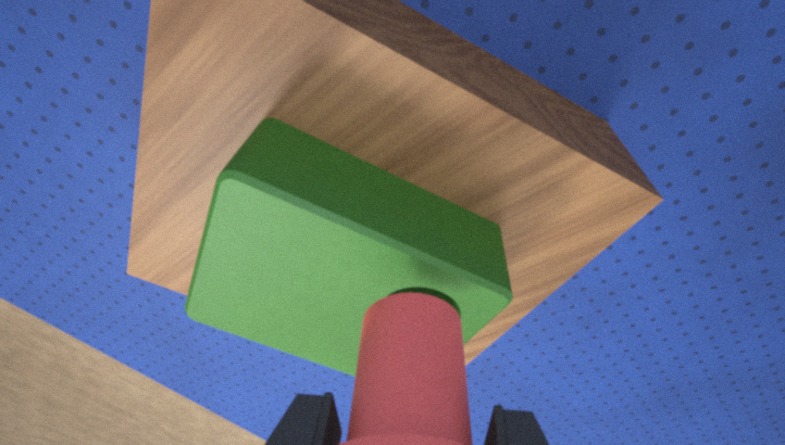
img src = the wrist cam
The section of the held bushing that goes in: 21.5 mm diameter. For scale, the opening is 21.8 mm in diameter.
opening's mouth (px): (419, 314)
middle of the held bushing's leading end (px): (411, 325)
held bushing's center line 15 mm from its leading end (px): (410, 390)
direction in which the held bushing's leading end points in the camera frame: [0.06, -0.63, 0.78]
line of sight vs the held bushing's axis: 53 degrees
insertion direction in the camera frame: [0.09, -0.63, 0.77]
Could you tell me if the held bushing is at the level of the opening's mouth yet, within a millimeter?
no
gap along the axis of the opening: 13.5 mm
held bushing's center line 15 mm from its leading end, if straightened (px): (407, 390)
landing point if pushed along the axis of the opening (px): (414, 280)
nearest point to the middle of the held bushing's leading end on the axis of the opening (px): (417, 360)
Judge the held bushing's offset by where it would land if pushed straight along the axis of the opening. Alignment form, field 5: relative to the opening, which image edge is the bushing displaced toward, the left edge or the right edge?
Left edge
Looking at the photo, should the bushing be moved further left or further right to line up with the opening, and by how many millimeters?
Further right, 1.7 mm
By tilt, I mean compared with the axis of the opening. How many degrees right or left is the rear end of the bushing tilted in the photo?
2° right.
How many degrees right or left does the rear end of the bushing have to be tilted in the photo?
2° left.
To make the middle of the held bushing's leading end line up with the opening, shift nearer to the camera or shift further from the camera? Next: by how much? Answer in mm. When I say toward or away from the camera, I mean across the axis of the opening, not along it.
13.2 mm further
